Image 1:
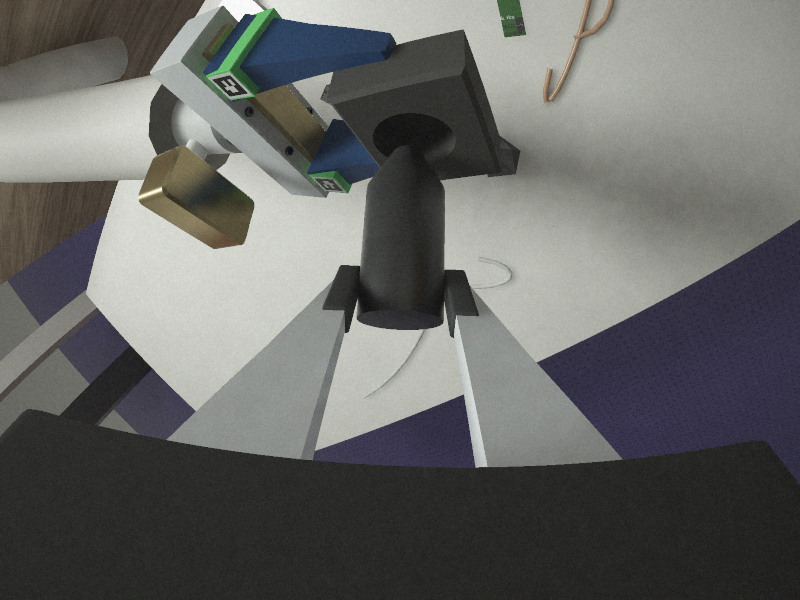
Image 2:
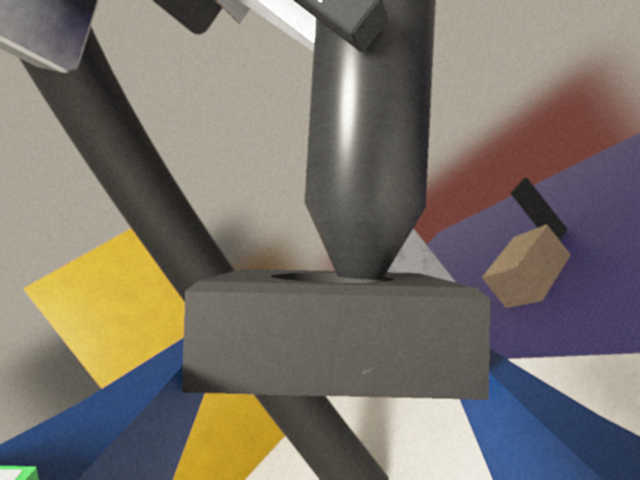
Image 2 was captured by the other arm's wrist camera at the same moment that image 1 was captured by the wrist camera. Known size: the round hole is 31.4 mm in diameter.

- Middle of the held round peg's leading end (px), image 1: (407, 153)
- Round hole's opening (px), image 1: (414, 140)
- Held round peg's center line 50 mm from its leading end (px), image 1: (402, 272)
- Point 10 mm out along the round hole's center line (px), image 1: (412, 161)
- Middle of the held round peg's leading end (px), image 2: (360, 277)
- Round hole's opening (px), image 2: (332, 277)
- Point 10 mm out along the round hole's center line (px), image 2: (333, 238)
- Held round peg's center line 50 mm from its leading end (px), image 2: (371, 75)
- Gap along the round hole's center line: 0.4 mm
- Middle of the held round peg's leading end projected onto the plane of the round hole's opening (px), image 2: (359, 279)
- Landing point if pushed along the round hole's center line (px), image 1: (407, 152)
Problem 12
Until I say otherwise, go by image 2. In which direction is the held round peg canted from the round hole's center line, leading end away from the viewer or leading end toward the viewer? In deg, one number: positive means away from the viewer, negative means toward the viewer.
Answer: -1
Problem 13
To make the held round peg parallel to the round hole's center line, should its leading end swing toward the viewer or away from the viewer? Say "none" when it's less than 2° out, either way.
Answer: none
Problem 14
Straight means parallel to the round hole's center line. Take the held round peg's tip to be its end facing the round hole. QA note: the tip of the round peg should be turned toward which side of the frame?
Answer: Right
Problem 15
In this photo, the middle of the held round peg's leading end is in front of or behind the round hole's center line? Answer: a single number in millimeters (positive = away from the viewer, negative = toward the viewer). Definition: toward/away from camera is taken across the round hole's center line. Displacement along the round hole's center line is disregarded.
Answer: -4.7
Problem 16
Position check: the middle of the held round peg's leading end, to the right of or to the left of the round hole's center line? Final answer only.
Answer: Right
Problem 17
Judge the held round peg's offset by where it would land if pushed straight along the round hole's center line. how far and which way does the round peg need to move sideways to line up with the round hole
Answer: 6.9 mm left
